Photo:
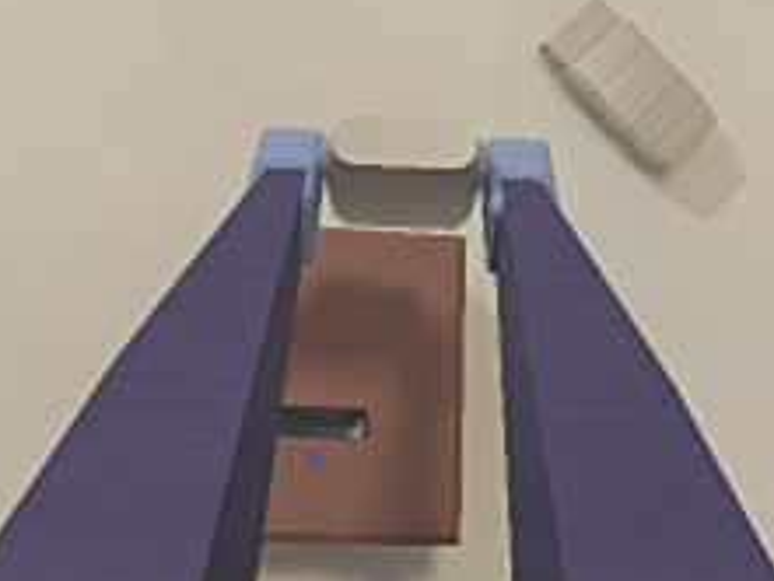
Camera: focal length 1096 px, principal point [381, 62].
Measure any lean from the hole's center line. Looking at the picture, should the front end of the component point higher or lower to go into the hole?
higher
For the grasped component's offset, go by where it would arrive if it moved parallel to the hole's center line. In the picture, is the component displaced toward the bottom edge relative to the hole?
No
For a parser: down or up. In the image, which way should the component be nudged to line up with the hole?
down
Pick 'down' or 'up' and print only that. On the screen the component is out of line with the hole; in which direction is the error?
up
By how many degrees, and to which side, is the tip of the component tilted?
10° to the right
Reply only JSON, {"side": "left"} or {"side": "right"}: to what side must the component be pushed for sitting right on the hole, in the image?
{"side": "left"}
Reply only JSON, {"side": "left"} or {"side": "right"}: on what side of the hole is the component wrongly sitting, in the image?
{"side": "right"}
